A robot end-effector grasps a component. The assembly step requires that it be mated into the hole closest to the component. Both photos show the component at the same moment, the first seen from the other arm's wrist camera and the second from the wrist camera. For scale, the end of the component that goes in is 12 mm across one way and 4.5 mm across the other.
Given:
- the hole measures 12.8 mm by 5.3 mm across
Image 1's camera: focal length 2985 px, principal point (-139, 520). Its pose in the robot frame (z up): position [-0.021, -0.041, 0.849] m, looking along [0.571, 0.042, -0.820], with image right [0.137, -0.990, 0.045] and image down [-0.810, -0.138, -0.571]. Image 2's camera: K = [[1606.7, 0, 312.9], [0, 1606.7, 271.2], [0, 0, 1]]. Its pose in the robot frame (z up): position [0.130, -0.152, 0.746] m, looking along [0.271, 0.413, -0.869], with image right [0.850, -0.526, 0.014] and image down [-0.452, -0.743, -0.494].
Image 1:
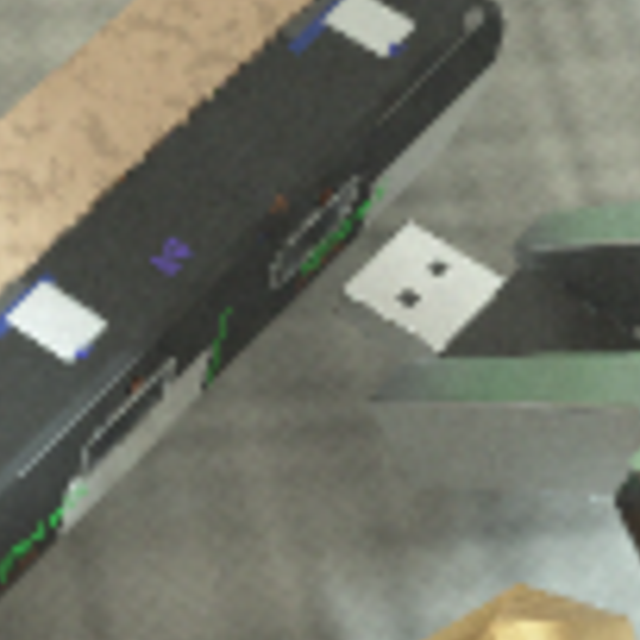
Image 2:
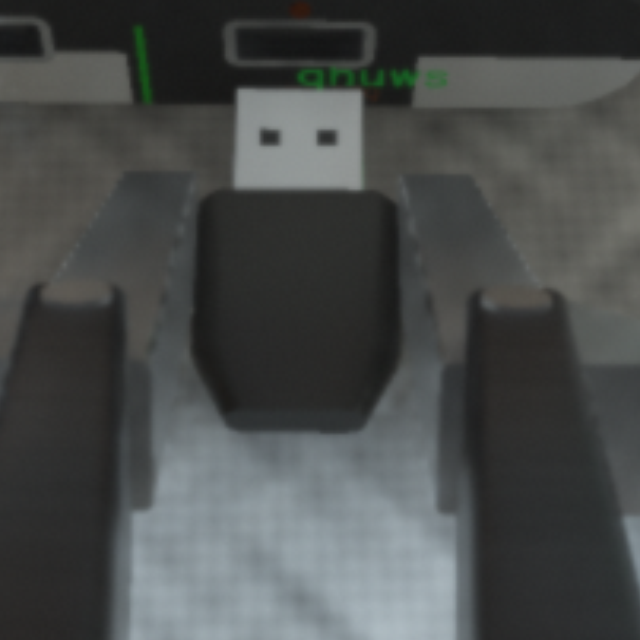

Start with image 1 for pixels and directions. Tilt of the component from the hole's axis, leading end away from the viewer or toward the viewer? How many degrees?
0°

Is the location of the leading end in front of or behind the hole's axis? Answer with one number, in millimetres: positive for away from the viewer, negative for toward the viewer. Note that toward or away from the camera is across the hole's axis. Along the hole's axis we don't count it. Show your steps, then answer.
Image 1: leading end at (371, 268), hole at (313, 233)
Image 2: leading end at (299, 101), hole at (299, 44)
Let g be the gap along the axis, d the offset away from image 1's camera, and s the offset downward in image 1
s ≈ -0.1 mm
In image 1 it looks 6.8 mm out along the axis: 0.96 g + 0.27 d = 6.8
In image 2 it looks 0.0 mm across the axis (right is positive): 0.63 d - 0.78 s = 0.0
Solving: g = 7.1 mm, d = -0.1 mm
So: -0.1

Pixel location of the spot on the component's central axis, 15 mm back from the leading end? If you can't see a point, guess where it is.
(496, 346)

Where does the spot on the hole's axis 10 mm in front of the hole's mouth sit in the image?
(395, 284)

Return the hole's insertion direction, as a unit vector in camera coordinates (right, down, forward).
[-0.77, -0.55, 0.34]

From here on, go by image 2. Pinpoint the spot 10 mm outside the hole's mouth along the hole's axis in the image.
(298, 127)

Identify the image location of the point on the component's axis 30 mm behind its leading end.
(295, 383)

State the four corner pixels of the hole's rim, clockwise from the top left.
(233, 26), (365, 27), (363, 61), (235, 59)

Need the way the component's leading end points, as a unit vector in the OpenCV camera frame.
[0.00, -0.87, 0.50]

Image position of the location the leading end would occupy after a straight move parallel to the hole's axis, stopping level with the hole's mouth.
(299, 43)

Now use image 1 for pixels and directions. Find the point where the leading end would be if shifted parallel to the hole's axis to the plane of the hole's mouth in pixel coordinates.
(314, 232)
